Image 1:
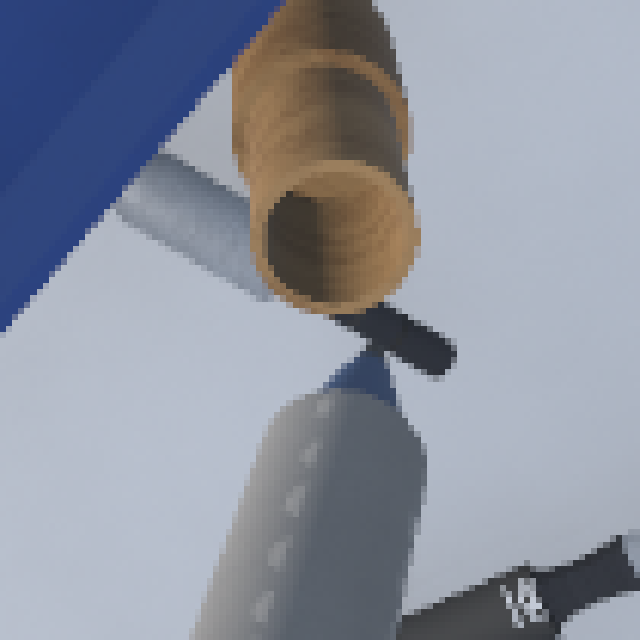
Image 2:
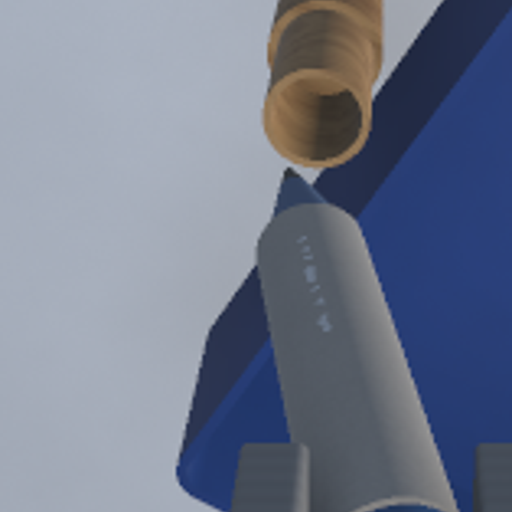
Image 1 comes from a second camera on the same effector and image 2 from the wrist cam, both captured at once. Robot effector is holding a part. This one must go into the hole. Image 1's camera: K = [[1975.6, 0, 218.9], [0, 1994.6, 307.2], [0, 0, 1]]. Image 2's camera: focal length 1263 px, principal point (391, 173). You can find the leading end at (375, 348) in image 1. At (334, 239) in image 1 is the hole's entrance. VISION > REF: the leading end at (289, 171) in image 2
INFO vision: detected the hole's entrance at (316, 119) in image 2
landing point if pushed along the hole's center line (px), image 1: (360, 251)
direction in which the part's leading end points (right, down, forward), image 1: [0.19, -0.40, 0.90]

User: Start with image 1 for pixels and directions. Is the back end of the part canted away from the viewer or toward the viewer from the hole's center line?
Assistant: toward

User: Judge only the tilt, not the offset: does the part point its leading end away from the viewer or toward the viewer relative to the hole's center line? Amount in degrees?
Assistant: 4 degrees away
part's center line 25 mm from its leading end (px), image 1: (343, 461)
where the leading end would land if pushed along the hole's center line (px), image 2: (299, 112)
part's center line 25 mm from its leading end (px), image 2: (309, 248)

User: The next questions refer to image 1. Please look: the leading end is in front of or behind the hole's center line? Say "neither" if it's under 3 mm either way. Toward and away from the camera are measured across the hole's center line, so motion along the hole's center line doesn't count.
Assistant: neither

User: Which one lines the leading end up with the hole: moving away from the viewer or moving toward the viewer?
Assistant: toward
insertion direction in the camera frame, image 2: [0.00, -0.44, 0.90]

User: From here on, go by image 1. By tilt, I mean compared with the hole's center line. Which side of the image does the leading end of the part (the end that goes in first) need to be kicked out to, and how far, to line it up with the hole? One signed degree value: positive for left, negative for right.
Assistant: 10°

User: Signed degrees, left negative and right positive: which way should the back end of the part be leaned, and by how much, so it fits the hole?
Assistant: +10°
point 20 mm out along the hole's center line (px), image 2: (310, 167)

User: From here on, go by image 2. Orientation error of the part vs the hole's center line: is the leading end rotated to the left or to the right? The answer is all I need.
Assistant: left

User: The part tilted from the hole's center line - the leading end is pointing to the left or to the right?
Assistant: left
